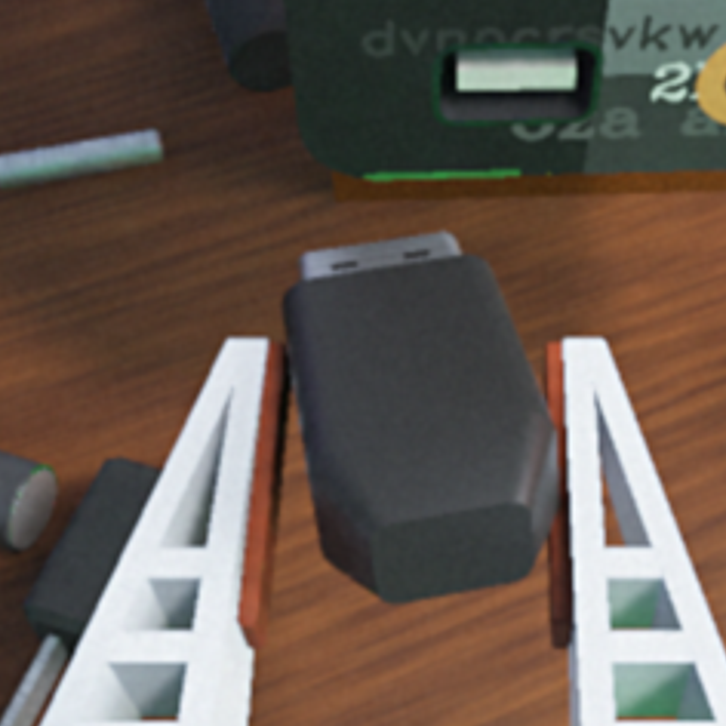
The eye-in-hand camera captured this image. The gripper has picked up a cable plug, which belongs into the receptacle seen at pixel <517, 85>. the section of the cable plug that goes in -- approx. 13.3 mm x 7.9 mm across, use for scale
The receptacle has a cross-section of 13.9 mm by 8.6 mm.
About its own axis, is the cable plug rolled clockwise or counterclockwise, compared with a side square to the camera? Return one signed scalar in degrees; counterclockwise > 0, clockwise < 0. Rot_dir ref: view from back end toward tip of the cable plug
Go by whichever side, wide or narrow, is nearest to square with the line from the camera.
-7

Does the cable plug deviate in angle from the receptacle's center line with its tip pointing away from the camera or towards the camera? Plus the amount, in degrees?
19° away

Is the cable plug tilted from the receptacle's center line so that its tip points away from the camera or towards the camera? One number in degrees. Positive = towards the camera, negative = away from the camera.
-19

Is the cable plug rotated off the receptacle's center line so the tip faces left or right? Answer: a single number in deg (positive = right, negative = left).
-9

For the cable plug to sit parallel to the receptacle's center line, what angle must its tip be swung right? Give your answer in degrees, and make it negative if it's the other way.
9

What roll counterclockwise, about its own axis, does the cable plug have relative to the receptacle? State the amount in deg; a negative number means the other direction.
2

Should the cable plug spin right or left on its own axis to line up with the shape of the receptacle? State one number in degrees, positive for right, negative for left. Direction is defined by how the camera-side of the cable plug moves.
2

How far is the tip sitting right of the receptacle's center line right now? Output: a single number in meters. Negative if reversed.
-0.0131

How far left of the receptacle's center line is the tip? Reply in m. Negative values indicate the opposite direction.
0.0131

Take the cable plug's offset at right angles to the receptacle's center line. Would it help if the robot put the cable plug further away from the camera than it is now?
No

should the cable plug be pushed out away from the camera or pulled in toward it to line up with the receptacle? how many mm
pulled in toward the camera, 2.2 mm
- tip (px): (380, 281)
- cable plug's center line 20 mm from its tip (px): (420, 429)
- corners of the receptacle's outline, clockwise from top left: (440, 50), (598, 47), (588, 117), (440, 120)
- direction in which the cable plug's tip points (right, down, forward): [-0.21, -0.59, 0.78]
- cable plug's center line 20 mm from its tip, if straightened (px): (387, 492)
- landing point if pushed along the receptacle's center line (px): (374, 112)
